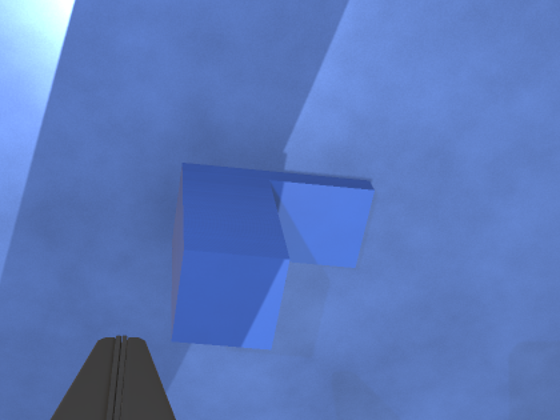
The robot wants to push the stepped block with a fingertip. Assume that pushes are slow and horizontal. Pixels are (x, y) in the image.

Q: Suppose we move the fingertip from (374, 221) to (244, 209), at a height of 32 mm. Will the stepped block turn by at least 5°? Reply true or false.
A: true
